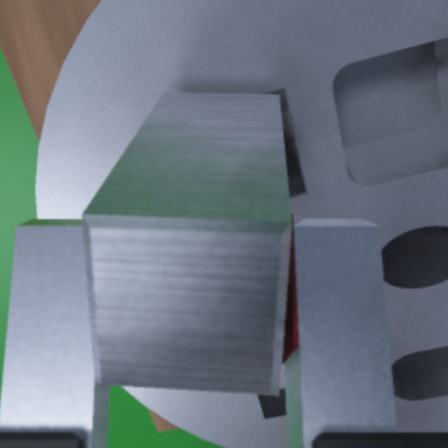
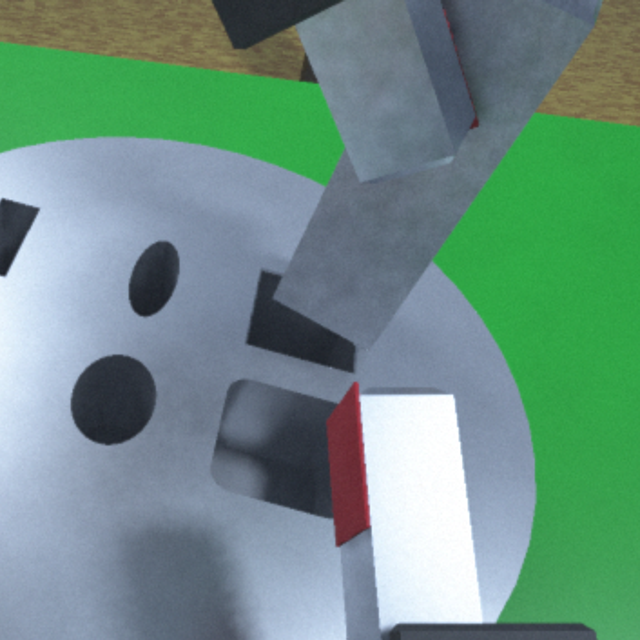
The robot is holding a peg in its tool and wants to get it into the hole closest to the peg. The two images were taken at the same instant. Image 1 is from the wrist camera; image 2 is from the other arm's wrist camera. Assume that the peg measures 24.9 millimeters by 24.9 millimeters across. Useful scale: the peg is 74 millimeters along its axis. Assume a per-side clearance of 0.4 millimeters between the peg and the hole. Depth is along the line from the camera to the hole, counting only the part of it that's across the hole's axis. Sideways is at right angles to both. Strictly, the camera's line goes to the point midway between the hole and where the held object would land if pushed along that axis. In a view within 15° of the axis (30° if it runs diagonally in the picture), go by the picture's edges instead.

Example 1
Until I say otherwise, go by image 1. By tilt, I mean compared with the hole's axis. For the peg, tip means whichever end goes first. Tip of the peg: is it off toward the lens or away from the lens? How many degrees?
Away from the lens, 3°
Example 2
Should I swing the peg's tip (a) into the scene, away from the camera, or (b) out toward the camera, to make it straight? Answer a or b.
b
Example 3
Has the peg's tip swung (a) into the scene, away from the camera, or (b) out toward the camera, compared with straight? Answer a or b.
a
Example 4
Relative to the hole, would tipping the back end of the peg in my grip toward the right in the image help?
Yes
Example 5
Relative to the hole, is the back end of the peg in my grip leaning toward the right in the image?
No
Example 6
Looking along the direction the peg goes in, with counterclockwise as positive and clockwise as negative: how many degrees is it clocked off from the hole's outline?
-16°
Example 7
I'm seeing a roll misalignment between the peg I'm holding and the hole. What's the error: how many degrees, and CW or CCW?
16° CW
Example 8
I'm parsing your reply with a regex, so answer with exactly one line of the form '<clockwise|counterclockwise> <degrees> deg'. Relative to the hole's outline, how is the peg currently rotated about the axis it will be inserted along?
clockwise 16 deg
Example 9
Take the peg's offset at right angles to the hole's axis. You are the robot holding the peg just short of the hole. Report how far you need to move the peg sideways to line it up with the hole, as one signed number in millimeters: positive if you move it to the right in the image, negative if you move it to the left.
+5 mm
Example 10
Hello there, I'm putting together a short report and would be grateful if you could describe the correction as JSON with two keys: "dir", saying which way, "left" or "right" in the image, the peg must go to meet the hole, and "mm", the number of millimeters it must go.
{"dir": "right", "mm": 5}
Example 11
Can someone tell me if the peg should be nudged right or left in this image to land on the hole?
It should be nudged right.
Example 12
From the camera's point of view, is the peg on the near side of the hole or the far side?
The near side.
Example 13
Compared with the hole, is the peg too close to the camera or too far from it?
Too close
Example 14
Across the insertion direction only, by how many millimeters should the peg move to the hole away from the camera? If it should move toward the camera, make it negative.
+4 mm
